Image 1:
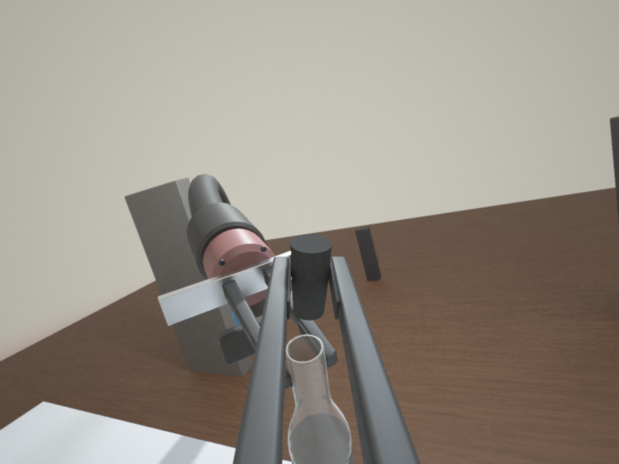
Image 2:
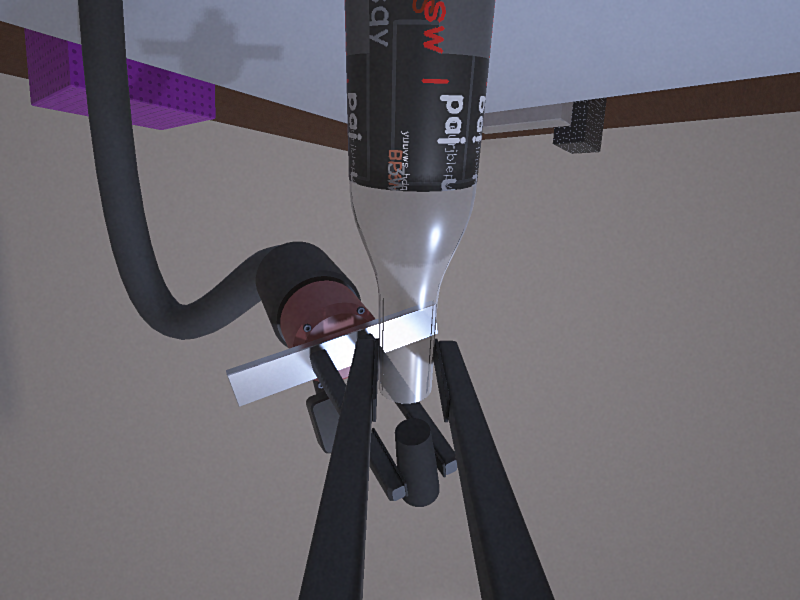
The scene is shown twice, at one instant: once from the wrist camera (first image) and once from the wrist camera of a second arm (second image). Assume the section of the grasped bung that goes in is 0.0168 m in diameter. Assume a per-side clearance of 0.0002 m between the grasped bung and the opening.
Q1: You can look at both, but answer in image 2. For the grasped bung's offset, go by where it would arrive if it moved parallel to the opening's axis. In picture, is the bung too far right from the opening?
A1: Yes

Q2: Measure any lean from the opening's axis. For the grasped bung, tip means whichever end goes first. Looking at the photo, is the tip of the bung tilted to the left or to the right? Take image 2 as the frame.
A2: To the left.

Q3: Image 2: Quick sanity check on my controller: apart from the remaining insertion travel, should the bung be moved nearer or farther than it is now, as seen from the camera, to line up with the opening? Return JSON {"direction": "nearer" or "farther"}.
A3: {"direction": "nearer"}

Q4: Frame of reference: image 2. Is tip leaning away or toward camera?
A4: toward

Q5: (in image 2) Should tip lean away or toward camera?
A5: away

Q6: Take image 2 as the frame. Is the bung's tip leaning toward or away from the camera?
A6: It's leaning toward the camera.
